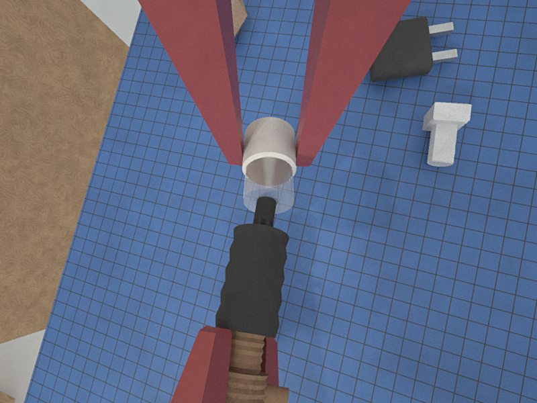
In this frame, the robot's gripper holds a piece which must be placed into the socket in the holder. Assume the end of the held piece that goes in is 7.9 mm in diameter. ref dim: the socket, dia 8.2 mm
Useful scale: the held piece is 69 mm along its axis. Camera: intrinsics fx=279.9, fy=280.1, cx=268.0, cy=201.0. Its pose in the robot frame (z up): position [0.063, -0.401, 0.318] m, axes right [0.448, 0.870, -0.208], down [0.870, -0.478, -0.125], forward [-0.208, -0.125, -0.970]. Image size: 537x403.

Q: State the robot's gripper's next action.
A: Swing the piece's tail end 7 deg right and 4 deg to the near side, pivoting on its leading end. Move the piece 0.7 mm right and 4.1 mm to the far side. Then guide it straight in.
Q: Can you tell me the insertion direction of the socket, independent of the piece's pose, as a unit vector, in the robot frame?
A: [-0.84, 0.36, -0.39]
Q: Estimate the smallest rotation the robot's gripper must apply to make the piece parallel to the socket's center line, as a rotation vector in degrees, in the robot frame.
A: [-4, -1, 7]
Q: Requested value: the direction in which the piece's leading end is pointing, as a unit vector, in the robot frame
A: [-0.80, 0.49, -0.35]
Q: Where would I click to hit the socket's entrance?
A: (268, 202)
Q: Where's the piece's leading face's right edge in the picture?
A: (276, 202)
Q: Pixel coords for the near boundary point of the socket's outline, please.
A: (268, 197)
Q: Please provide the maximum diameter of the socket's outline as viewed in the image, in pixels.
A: 20
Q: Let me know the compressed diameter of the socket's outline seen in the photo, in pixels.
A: 10
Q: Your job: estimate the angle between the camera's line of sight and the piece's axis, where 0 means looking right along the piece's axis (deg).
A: 63
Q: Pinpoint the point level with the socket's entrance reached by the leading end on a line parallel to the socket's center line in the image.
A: (266, 197)
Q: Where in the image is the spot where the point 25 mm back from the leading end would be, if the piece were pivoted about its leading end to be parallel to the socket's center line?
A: (265, 261)
